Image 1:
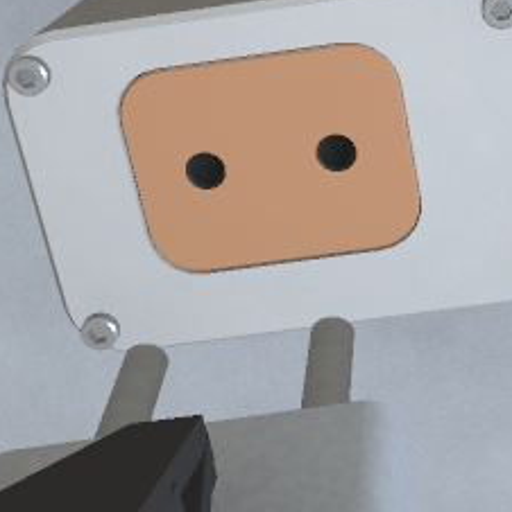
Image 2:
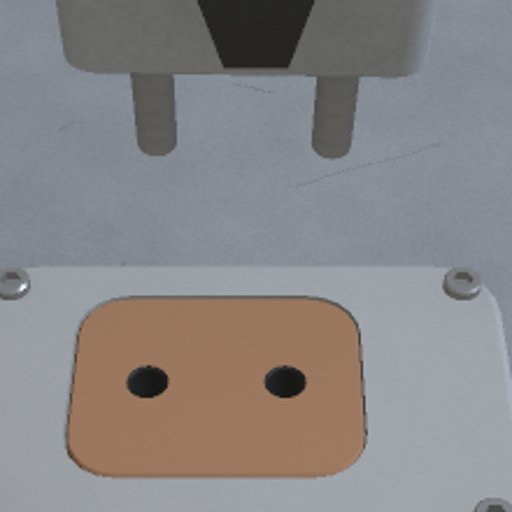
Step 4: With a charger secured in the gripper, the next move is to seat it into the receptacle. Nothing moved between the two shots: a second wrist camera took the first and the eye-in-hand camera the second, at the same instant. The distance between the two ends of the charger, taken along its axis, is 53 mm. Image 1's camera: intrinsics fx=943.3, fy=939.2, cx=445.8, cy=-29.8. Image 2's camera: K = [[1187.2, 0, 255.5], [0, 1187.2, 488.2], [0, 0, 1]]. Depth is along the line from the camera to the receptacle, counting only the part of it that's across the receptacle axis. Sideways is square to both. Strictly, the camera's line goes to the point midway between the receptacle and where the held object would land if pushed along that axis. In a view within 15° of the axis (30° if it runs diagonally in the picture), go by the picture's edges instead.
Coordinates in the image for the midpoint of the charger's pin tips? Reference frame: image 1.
x=240, y=343
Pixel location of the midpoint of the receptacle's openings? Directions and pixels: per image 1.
x=270, y=162
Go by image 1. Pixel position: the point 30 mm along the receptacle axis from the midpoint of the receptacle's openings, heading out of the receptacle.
x=222, y=281
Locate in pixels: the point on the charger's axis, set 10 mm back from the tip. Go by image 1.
x=222, y=423
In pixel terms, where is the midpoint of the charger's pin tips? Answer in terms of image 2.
x=244, y=146
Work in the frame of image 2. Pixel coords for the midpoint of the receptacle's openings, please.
x=216, y=381
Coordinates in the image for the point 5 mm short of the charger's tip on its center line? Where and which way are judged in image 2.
x=244, y=111
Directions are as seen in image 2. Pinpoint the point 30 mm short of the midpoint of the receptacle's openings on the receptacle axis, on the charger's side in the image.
x=209, y=215
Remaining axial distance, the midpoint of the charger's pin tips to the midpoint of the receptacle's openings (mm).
40.7 mm
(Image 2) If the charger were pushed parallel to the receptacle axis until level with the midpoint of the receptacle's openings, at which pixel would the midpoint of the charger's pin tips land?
x=246, y=386
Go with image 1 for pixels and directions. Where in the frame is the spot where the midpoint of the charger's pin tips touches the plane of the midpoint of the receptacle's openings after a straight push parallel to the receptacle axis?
x=300, y=163
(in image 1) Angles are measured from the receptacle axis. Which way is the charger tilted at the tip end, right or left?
Left
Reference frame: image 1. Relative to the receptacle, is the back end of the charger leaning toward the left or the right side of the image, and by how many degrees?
Toward the right side, 4 degrees
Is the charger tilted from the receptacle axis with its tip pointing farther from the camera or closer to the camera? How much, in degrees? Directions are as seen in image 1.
6° closer
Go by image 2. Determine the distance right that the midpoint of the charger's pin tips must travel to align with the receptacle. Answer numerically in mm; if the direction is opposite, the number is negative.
-4.1
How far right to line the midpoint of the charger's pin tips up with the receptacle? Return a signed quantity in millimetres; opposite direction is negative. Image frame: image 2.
-4.1
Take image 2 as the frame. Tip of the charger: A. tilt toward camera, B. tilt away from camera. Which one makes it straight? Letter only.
A
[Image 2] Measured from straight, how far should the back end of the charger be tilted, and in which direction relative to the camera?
7°, away from the camera
